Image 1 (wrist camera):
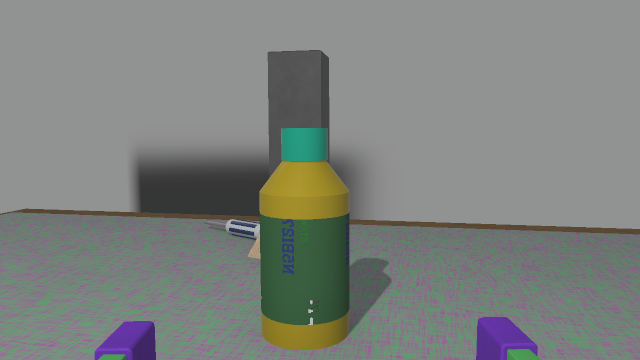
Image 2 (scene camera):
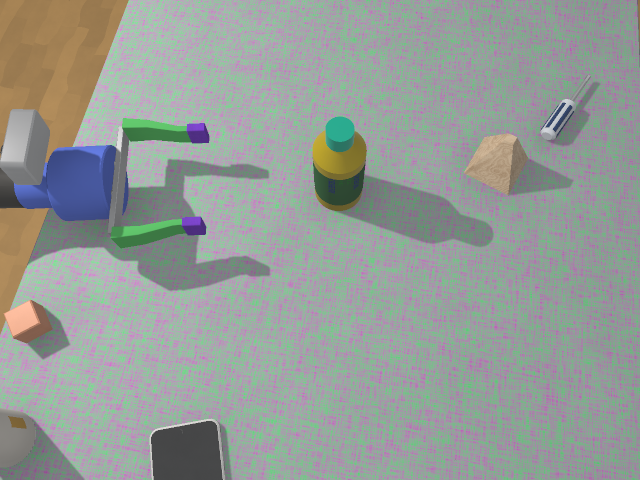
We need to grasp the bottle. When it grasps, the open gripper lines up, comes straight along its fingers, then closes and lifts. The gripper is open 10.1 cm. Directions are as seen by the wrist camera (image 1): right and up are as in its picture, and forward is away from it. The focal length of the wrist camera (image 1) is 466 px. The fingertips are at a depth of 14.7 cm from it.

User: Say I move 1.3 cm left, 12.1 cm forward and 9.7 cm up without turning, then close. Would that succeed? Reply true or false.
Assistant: false
